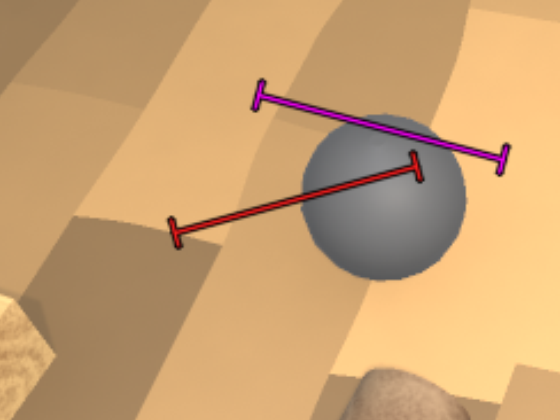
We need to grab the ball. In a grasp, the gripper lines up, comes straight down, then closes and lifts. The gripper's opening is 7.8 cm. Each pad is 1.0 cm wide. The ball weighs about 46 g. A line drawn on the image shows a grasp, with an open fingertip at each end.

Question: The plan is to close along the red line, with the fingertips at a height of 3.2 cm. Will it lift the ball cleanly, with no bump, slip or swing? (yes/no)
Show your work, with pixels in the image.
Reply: Open fingertips: [174, 232] and [416, 166]
Way in: a finger hits the ball at [420, 139].
Answer: no
